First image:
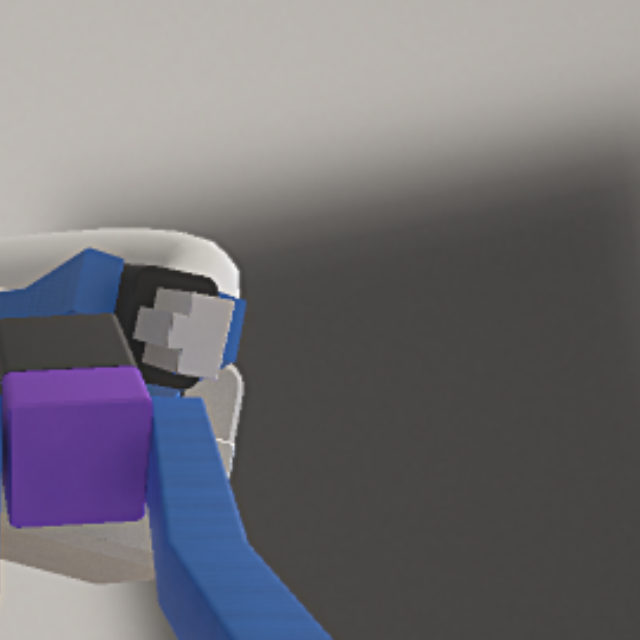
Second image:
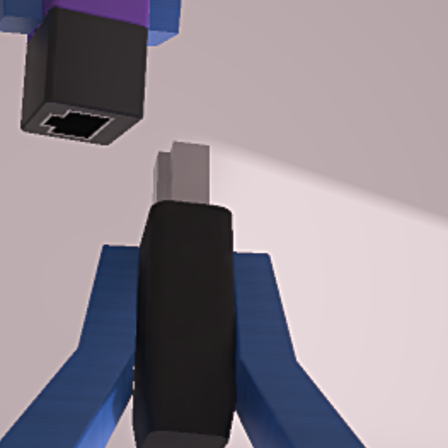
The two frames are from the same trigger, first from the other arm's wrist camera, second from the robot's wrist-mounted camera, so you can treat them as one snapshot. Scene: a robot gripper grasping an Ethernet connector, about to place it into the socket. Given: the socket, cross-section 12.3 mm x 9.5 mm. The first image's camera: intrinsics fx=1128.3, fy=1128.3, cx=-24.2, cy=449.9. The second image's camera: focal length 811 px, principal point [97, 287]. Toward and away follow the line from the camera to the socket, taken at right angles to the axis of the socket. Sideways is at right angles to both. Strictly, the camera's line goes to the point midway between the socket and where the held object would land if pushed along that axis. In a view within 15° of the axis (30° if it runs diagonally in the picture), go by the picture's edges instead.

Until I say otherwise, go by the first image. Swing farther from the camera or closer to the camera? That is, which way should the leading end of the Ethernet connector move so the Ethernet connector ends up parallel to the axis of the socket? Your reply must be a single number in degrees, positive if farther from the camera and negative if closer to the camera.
16
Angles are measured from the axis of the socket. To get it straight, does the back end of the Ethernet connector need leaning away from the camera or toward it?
Toward the camera
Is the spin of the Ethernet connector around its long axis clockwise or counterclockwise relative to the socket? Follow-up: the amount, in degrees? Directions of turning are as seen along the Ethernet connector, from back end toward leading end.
counterclockwise, 15°
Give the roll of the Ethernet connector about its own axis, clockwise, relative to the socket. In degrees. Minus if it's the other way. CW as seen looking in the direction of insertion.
-15
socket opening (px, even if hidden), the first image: [53, 373]
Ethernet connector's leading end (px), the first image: [205, 337]
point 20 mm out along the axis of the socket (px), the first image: [37, 314]
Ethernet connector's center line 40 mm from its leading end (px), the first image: [120, 317]
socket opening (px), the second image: [79, 125]
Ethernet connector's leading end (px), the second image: [185, 161]
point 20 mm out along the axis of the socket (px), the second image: [71, 238]
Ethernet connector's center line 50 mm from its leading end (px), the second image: [181, 417]
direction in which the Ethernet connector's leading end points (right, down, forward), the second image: [0.06, -0.87, 0.48]
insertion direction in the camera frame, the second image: [0.06, -0.99, 0.13]
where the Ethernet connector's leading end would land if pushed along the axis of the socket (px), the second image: [185, 150]
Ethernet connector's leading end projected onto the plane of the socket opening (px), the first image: [209, 344]
